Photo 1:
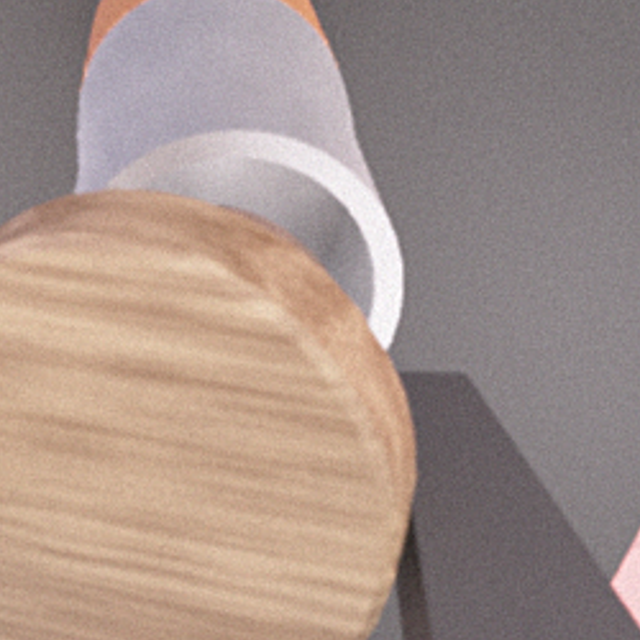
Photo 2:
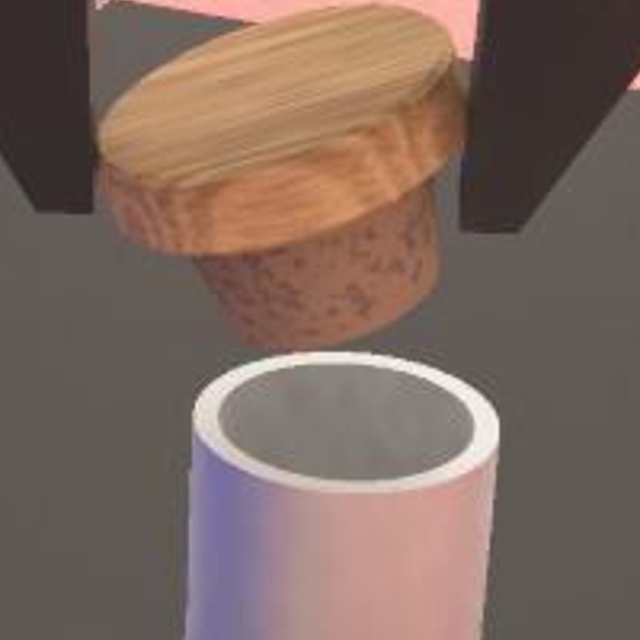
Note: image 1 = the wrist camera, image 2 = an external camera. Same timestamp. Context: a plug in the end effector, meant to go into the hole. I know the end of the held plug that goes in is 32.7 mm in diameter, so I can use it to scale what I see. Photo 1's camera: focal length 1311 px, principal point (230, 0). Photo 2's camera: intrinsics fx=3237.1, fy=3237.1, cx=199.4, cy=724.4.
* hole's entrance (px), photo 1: (233, 291)
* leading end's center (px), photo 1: (220, 325)
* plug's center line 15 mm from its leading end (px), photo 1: (173, 403)
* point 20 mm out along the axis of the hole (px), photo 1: (243, 384)
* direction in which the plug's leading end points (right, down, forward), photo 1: [0.28, -0.25, 0.93]
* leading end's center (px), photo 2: (335, 295)
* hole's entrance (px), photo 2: (346, 419)
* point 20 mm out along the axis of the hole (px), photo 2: (355, 276)
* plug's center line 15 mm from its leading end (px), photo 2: (301, 189)
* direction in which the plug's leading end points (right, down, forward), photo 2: [0.30, 0.80, 0.52]
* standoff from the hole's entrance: 15 mm
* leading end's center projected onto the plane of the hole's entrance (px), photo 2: (328, 404)
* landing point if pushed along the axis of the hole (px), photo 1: (214, 259)
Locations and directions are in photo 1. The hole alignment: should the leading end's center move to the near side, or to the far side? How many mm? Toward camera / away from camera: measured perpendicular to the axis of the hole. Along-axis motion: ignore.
4 mm to the far side
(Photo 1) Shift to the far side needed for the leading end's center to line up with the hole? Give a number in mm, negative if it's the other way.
4
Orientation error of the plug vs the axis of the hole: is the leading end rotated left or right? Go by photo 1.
right
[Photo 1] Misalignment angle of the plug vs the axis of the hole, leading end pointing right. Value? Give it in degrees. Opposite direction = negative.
19
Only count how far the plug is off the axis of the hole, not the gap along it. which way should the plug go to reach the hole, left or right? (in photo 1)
right
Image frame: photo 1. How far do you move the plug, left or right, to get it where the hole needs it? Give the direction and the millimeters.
2 mm right
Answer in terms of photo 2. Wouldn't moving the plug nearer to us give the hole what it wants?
Yes
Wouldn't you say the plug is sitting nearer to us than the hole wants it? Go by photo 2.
No
